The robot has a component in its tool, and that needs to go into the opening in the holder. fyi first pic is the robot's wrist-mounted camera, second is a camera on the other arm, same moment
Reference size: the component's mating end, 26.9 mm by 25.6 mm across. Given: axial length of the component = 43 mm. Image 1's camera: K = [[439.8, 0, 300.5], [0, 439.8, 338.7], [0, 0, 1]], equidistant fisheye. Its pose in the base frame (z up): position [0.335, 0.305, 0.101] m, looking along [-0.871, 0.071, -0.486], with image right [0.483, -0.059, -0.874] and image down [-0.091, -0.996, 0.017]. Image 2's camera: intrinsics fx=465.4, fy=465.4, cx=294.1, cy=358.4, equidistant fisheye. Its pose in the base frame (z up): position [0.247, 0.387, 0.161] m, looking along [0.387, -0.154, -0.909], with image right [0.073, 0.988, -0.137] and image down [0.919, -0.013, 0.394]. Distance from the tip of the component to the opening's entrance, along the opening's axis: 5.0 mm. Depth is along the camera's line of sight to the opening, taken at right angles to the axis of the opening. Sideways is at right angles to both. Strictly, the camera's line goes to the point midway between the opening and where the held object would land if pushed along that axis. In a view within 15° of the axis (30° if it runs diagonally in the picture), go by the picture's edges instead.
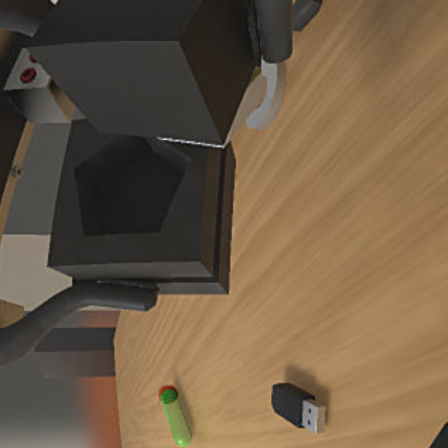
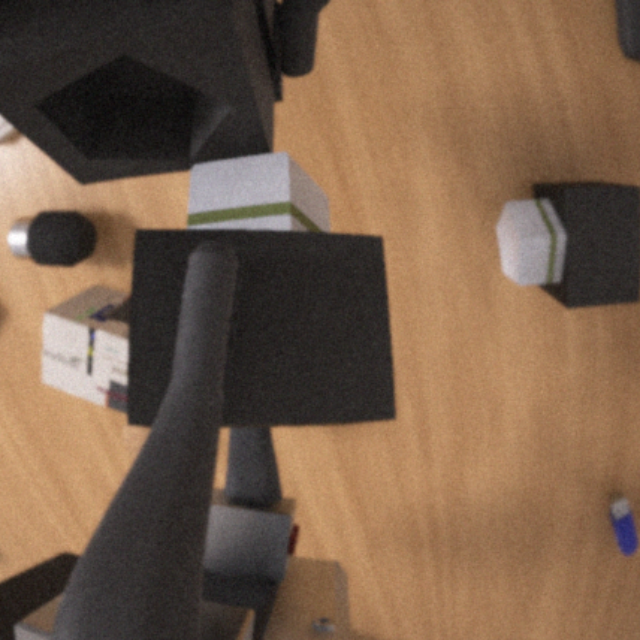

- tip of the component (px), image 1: [207, 105]
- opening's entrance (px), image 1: [127, 181]
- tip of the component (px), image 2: [254, 188]
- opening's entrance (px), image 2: [132, 120]
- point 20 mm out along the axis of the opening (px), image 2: [116, 233]
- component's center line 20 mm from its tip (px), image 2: [254, 289]
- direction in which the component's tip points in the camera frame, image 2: [-0.03, -0.99, 0.16]
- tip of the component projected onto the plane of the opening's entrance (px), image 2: [255, 165]
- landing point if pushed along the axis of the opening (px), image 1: [211, 116]
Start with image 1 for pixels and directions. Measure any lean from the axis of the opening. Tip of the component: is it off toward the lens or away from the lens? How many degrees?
Toward the lens, 3.9°
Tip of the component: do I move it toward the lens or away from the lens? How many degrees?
Away from the lens, 3.9°
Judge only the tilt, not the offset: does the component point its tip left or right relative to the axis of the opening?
right
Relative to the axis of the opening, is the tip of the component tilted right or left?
right
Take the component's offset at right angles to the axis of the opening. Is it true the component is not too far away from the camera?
No
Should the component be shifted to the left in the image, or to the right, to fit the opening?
It should be shifted to the left.
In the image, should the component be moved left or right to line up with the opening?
Left
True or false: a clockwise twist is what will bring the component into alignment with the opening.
False
